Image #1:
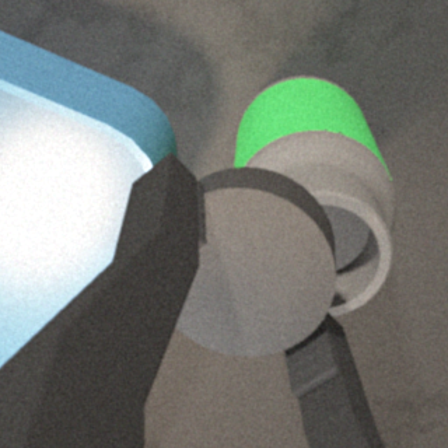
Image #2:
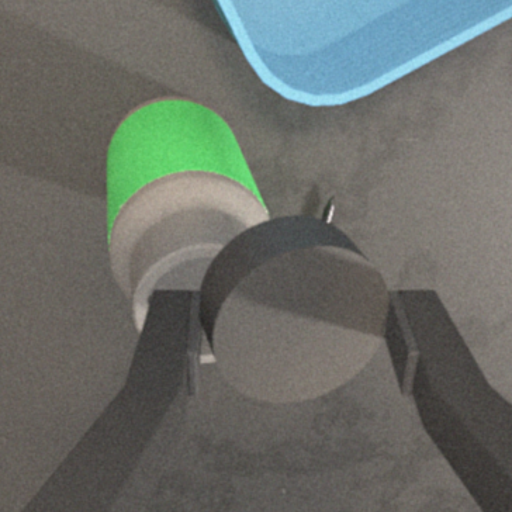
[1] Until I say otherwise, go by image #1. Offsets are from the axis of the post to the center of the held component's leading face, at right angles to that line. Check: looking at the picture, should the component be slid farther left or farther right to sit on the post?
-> Farther right
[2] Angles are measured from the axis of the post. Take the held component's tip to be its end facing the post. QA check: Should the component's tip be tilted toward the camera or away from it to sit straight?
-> The tip should be tilted 4° toward the camera.
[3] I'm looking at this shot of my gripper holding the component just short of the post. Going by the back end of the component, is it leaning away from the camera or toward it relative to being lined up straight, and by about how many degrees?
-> Toward the camera, 4°
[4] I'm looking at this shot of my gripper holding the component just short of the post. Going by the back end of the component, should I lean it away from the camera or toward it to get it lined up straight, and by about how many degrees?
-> Away from the camera, 4°
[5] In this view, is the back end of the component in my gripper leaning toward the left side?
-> Yes
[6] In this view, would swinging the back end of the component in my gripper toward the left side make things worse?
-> Yes
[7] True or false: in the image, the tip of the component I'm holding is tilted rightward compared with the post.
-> True
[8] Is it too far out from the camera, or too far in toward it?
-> Too far in toward the camera, 8 mm.
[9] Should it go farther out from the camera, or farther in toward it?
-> Farther out from the camera, 8 mm.
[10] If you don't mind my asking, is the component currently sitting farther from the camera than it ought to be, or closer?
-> closer
